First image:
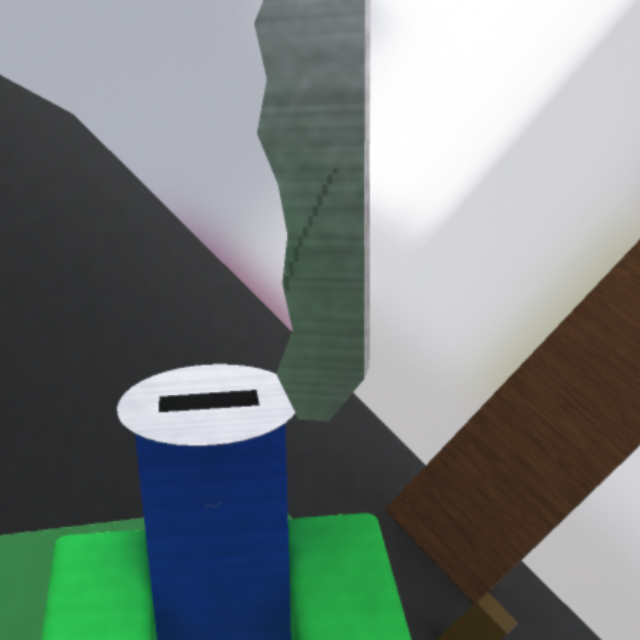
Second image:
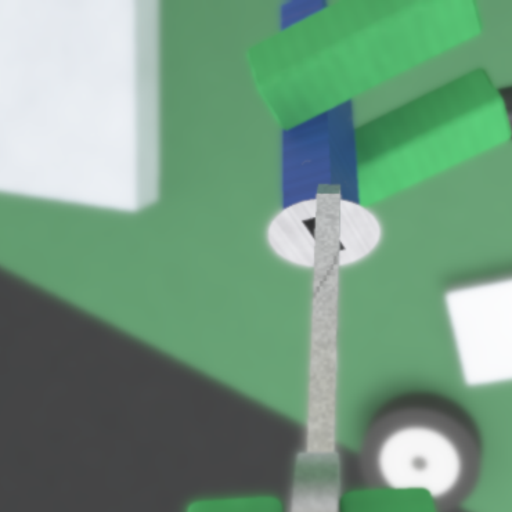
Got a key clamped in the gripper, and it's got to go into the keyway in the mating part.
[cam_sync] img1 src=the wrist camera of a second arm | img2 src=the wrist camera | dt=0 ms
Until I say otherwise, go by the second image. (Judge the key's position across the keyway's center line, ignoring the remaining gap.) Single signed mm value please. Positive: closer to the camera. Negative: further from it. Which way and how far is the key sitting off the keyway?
7.7
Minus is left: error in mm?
0.8 mm
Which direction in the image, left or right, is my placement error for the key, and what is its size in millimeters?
Right, 0.8 mm
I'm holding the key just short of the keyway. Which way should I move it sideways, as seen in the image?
Left.
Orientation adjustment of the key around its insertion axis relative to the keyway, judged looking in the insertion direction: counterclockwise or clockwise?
counterclockwise
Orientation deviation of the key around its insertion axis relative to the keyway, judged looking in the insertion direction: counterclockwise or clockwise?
clockwise
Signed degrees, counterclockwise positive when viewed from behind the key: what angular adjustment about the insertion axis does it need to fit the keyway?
+20
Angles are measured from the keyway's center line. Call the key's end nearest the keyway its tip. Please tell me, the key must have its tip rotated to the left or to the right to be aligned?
To the left.
